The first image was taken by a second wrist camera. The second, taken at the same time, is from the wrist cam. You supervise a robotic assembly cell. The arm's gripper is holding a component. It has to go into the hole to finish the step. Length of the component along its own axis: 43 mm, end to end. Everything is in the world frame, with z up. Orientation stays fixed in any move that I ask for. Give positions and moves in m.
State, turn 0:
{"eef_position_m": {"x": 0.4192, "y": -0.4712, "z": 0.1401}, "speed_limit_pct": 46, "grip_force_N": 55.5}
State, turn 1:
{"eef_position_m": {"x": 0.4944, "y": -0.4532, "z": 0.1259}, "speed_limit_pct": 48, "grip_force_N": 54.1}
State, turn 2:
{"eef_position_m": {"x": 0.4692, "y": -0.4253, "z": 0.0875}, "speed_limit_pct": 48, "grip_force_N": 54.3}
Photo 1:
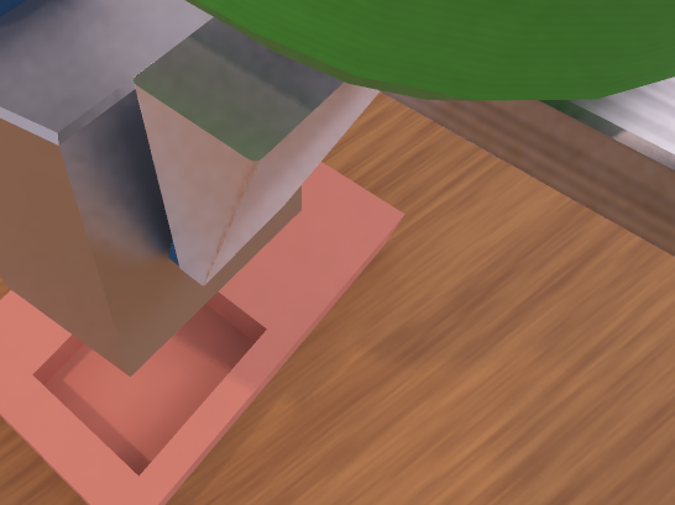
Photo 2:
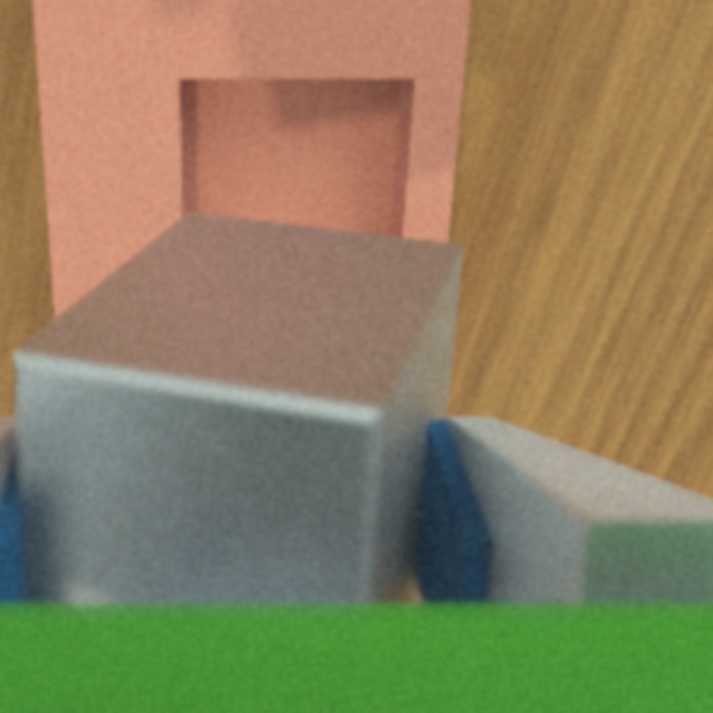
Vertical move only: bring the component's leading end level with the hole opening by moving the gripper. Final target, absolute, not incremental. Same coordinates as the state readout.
{"x": 0.4692, "y": -0.4253, "z": 0.0369}
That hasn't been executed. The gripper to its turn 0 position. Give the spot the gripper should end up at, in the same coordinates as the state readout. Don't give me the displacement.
{"x": 0.4192, "y": -0.4712, "z": 0.1401}
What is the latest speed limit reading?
48%
